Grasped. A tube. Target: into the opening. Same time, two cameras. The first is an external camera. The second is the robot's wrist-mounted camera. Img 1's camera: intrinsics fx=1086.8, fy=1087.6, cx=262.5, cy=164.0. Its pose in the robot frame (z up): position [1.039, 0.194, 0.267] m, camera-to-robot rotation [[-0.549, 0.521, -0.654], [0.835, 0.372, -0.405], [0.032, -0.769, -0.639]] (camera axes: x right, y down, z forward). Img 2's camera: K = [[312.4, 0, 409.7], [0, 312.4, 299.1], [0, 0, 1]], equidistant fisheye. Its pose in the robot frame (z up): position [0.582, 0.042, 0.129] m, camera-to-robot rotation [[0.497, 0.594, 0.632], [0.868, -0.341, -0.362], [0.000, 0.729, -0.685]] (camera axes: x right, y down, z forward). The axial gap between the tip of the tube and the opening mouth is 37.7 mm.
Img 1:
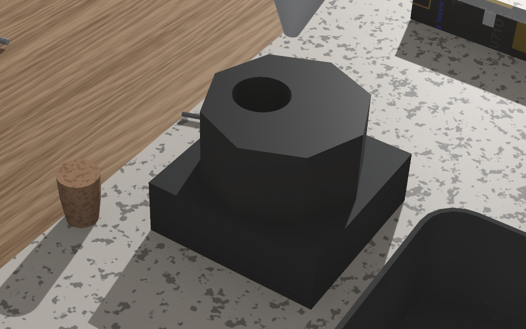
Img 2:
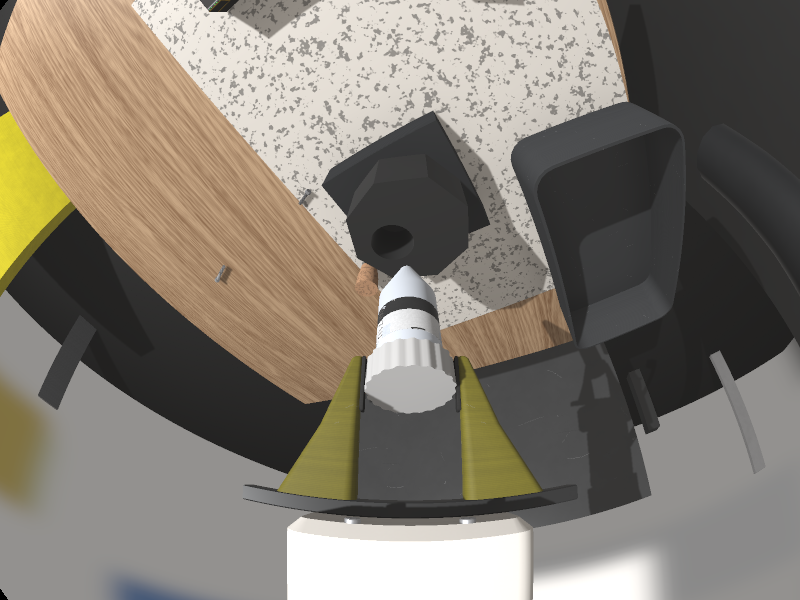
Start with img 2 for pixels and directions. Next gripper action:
Swing the tube's rear end 6° away from the viewer, pivoting on its leading end. Move the tube 9.2 mm to the left and 9.3 mm away from the viewer. Then slide it straight in.
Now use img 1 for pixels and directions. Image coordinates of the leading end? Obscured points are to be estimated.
(291, 33)
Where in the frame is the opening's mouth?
(261, 94)
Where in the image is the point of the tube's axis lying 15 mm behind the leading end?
(296, 4)
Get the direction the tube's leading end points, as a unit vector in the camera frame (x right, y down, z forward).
[-0.13, 0.77, 0.62]
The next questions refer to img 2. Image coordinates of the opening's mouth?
(392, 243)
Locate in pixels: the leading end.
(406, 270)
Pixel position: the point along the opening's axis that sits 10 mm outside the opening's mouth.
(391, 252)
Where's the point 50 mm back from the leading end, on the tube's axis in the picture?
(408, 339)
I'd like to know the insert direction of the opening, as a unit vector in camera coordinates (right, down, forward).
[0.00, -0.73, 0.68]
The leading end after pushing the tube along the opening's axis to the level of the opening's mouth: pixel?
(407, 232)
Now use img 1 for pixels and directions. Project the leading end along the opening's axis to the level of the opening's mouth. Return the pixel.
(287, 100)
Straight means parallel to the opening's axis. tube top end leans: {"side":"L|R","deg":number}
{"side":"R","deg":6}
